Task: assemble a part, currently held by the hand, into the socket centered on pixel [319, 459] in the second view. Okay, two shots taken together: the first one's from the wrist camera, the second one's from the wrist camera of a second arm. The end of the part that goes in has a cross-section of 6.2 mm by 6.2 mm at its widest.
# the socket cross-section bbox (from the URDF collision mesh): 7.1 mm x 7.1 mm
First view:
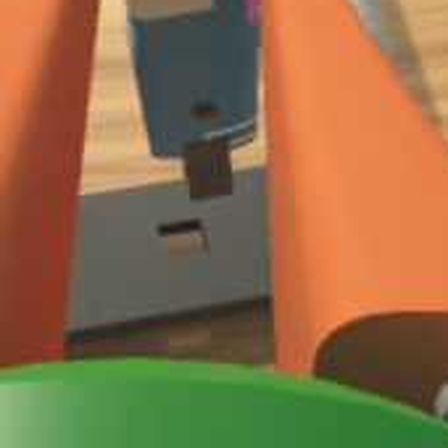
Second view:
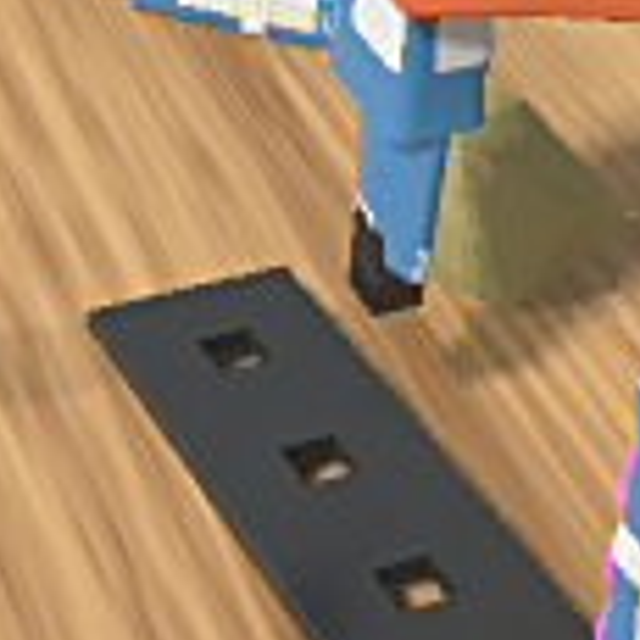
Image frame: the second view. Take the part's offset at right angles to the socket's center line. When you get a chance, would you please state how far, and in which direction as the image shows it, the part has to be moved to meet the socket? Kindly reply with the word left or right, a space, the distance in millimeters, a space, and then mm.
left 6.1 mm
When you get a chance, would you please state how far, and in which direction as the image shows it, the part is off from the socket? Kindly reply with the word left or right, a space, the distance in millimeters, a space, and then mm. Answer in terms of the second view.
right 6.1 mm
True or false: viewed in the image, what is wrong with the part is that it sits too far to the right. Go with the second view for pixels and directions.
True
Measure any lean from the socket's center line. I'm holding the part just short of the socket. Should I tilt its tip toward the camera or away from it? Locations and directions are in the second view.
Toward the camera.
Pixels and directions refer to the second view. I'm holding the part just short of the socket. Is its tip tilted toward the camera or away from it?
Away from the camera.
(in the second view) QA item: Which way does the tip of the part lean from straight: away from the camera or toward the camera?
The tip leans 4° away from the camera.
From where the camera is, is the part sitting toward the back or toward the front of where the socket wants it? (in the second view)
back
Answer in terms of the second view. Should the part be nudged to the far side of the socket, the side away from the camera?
No
